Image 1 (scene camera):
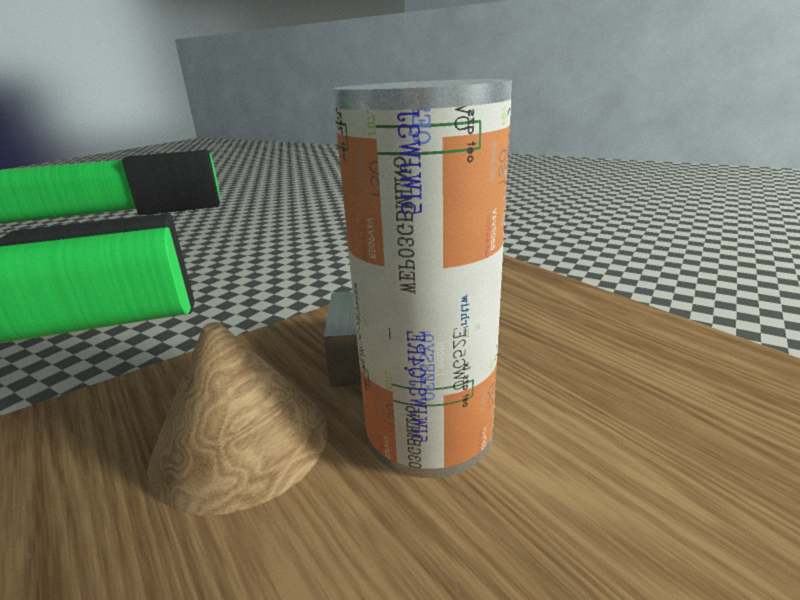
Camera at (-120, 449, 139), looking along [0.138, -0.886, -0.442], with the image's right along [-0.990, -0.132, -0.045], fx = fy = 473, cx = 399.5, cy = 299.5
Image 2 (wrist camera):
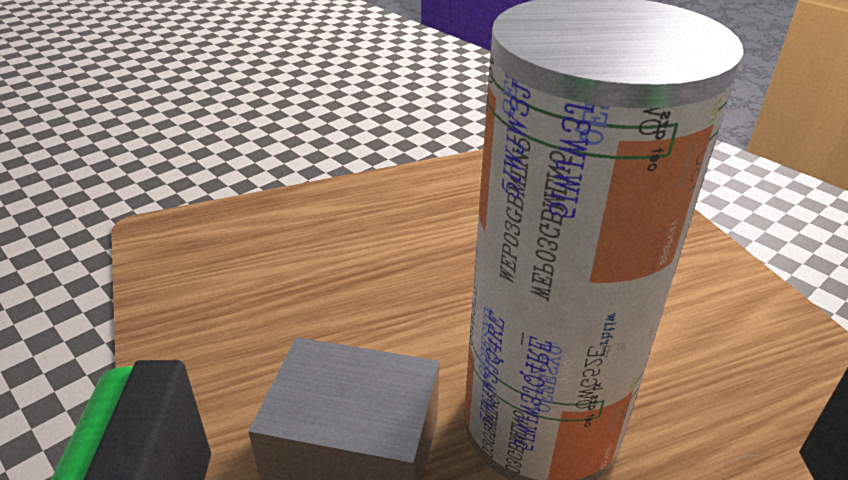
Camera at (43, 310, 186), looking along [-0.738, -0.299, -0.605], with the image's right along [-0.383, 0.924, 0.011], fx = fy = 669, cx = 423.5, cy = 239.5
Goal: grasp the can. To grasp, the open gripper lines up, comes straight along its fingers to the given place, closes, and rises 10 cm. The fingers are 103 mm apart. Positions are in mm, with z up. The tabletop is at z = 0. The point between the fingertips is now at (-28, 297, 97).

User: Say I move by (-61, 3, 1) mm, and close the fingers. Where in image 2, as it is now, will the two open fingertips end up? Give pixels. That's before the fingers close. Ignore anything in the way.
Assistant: (379, 215) and (824, 215)

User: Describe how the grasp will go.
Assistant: It slips out as the fingers close.

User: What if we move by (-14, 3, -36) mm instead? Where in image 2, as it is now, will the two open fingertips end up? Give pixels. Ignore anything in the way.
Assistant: (284, 475) and (770, 472)

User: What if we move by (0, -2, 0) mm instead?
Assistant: (188, 405) and (806, 403)
